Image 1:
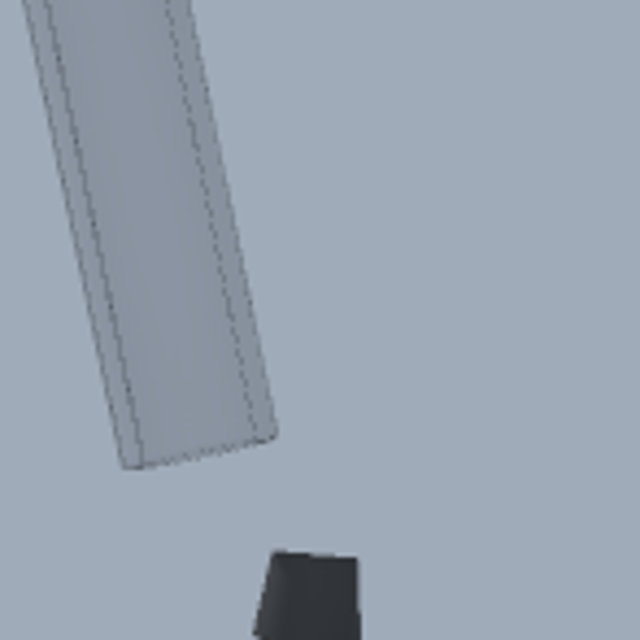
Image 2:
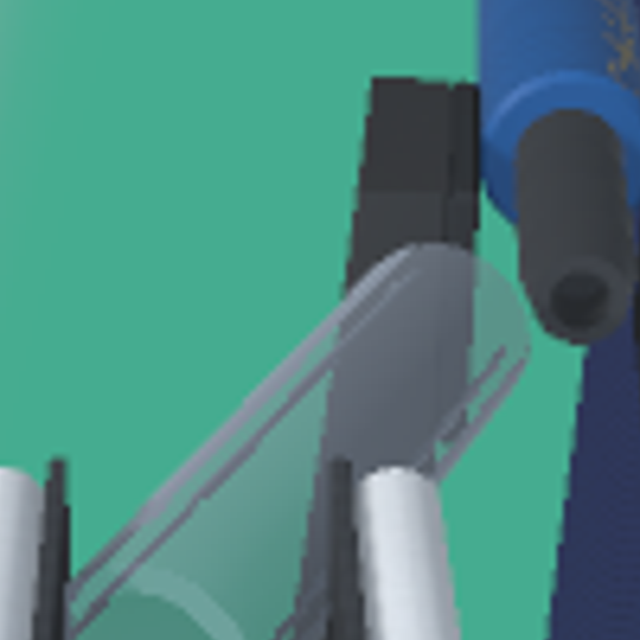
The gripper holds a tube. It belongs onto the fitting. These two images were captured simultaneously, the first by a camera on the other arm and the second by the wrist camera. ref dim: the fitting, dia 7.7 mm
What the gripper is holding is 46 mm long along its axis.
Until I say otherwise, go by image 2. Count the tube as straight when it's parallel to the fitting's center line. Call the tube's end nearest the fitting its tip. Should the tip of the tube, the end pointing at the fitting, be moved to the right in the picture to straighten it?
No

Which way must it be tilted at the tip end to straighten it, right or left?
left

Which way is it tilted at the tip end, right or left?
right

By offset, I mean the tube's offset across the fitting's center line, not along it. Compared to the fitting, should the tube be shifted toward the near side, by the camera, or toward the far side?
Toward the far side, 1.0 mm.

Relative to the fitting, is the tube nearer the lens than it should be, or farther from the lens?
Nearer

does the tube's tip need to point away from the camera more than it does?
no

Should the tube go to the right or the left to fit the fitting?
It should go to the right.

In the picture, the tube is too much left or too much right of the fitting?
Too much left
